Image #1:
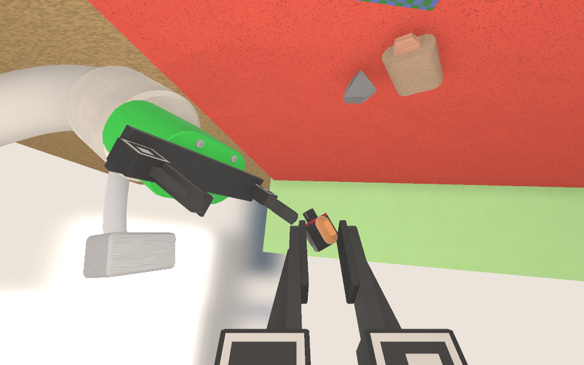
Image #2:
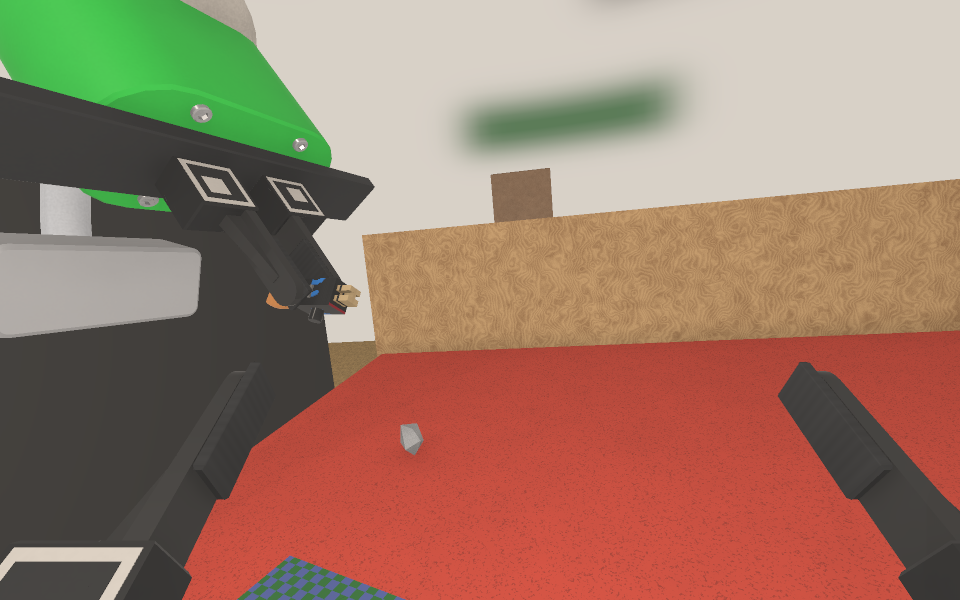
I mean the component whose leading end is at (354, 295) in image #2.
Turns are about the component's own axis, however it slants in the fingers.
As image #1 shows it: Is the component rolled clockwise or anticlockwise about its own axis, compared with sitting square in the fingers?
anticlockwise

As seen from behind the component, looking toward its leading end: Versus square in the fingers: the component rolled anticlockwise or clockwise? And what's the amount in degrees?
29 deg anticlockwise

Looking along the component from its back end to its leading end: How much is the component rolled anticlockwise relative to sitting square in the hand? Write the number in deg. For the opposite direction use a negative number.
29

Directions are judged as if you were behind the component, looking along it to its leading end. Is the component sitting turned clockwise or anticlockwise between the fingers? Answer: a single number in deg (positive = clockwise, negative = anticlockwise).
-29

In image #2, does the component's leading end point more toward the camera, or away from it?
toward
